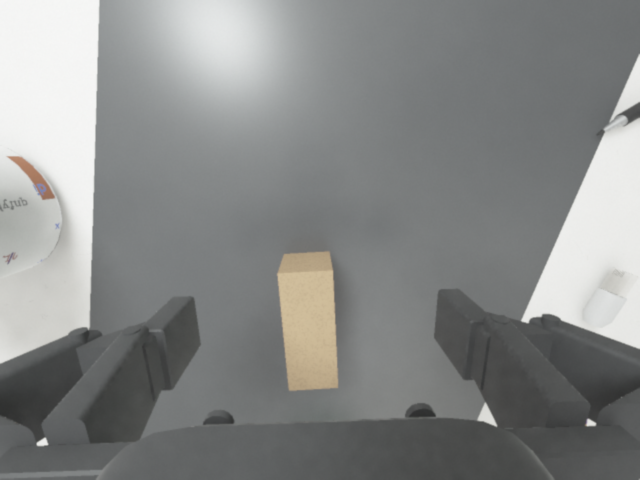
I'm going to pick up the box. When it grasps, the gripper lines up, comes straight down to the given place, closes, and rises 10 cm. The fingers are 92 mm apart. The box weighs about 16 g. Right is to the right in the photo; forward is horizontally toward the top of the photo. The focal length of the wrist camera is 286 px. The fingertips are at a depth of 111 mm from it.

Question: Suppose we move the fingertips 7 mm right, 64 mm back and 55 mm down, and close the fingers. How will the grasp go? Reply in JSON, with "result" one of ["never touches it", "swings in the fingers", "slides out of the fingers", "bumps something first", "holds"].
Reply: {"result": "holds"}

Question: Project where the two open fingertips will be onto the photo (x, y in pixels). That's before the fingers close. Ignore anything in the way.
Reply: [254, 366] and [399, 361]

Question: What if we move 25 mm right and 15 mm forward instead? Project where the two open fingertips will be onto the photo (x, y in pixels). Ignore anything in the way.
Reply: [261, 283] and [505, 276]

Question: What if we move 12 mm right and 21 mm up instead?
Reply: [210, 355] and [498, 346]
